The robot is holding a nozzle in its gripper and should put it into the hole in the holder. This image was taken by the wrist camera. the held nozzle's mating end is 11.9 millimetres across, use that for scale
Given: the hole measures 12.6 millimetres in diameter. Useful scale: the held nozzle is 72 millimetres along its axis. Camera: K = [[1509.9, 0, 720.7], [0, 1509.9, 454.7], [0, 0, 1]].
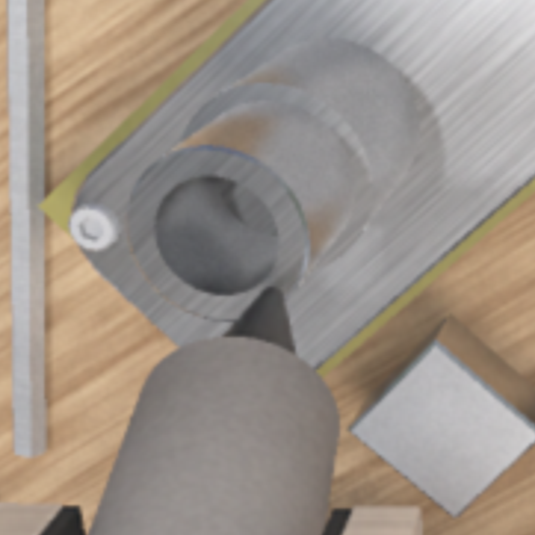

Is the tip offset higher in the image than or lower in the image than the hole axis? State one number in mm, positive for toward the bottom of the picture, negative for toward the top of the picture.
5.7
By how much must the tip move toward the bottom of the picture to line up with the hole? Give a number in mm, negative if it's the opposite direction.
-5.7
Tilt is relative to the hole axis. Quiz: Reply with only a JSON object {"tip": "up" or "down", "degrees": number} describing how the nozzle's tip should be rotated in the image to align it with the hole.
{"tip": "down", "degrees": 10}
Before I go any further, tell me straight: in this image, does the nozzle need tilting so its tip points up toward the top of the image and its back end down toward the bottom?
No
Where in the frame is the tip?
(272, 296)
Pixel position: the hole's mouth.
(217, 236)
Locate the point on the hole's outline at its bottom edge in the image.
(225, 295)
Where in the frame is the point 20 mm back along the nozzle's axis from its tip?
(245, 400)
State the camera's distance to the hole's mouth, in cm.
16.5 cm
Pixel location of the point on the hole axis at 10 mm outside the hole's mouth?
(187, 265)
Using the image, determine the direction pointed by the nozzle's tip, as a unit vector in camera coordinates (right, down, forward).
[-0.12, -0.56, 0.82]
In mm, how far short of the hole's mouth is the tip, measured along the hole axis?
2.4 mm
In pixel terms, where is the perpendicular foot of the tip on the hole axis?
(210, 243)
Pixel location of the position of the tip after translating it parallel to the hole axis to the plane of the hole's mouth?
(278, 289)
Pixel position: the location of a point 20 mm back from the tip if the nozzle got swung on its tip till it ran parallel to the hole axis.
(216, 365)
